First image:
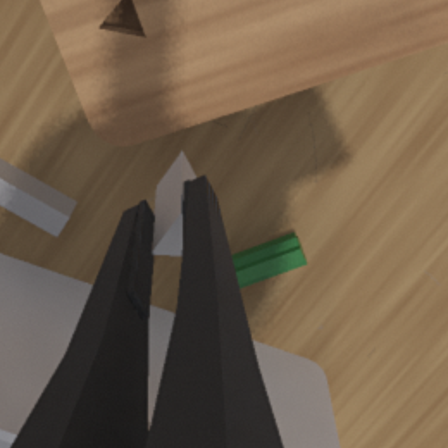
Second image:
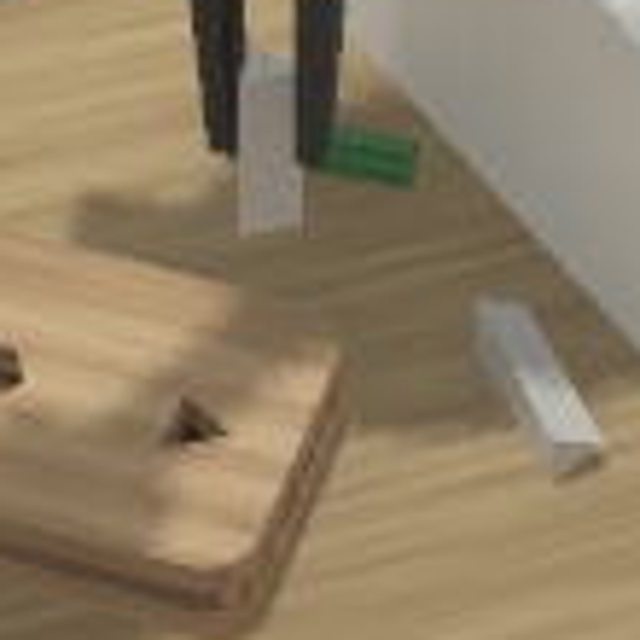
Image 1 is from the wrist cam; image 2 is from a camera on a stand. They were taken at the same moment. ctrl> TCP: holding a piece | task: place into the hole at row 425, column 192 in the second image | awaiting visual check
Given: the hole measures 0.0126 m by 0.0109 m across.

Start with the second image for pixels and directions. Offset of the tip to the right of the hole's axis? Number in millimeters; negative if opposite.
13.3
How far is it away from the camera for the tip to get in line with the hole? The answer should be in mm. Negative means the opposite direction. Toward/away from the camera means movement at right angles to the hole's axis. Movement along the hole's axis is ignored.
-38.9
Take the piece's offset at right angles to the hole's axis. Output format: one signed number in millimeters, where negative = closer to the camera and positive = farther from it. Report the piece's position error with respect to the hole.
38.9
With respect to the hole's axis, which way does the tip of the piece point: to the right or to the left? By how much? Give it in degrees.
0 degrees
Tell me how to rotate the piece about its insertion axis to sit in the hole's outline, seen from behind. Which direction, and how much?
Clockwise, 7 degrees
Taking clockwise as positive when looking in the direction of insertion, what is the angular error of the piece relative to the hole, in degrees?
-7°
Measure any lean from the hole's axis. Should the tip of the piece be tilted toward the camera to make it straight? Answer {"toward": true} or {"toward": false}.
{"toward": false}
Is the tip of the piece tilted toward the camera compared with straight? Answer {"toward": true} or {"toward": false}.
{"toward": true}
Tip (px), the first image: (180, 175)
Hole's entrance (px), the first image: (124, 19)
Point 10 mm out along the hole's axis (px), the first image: (118, 25)
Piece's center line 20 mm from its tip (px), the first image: (179, 211)
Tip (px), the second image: (265, 216)
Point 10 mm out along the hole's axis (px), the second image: (191, 387)
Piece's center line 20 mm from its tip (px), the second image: (264, 130)
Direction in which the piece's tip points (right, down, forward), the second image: [-0.02, 0.83, 0.56]
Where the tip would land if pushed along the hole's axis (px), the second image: (265, 254)
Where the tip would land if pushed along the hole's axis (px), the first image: (182, 163)
